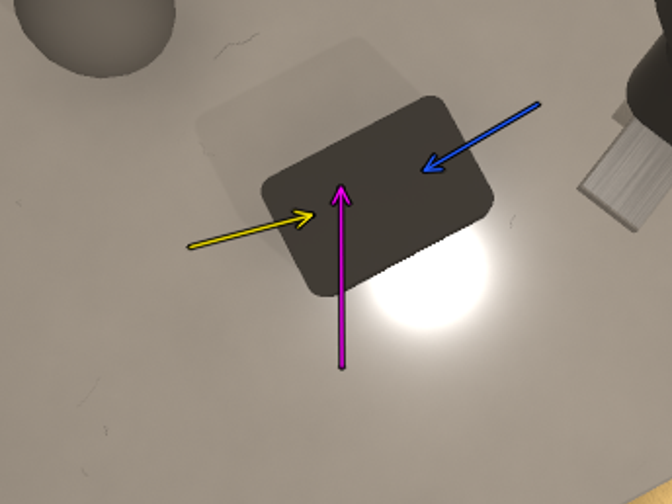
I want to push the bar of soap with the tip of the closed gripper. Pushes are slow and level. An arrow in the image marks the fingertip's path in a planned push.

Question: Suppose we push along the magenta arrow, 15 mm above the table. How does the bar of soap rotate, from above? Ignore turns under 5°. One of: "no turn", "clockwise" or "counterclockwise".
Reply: clockwise
